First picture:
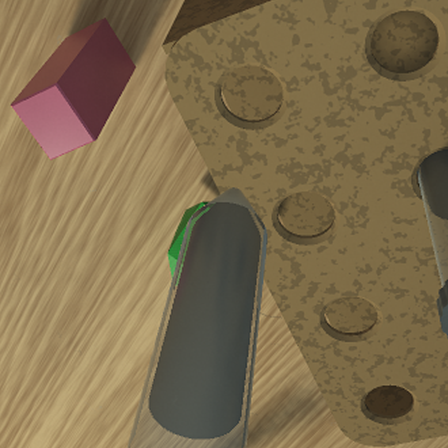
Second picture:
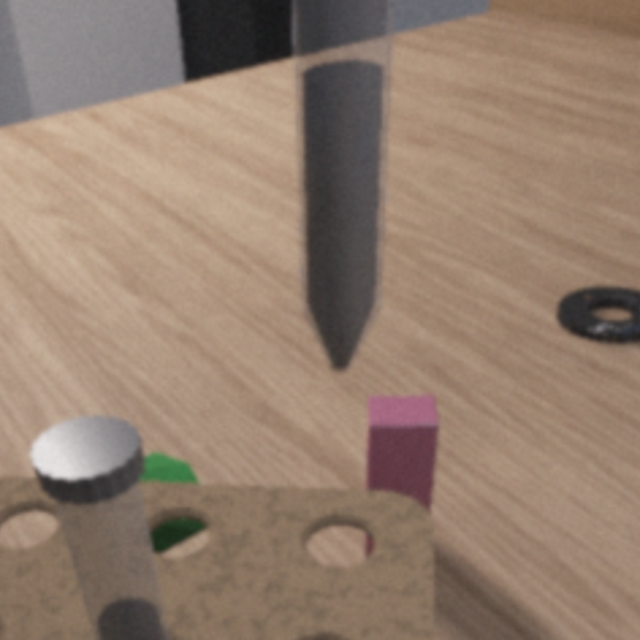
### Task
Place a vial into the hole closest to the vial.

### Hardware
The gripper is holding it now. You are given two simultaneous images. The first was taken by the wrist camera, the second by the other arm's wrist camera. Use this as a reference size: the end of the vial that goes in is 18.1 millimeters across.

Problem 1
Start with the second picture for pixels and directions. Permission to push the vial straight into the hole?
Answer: Yes. It's lined up and straight, so guide it straight in.
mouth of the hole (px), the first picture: (251, 96)
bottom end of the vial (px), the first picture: (234, 195)
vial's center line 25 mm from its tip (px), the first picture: (221, 261)
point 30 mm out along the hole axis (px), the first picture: (242, 145)
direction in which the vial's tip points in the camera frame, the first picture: [0.09, -0.51, 0.85]
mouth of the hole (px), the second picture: (340, 539)
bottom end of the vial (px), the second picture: (340, 368)
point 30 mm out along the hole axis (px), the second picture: (340, 451)
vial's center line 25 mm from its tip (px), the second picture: (341, 267)
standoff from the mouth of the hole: 54.0 mm
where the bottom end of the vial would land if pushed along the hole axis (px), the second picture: (340, 540)
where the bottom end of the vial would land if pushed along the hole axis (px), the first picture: (252, 96)
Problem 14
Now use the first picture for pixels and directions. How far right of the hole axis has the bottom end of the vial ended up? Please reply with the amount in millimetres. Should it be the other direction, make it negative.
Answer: 0.2
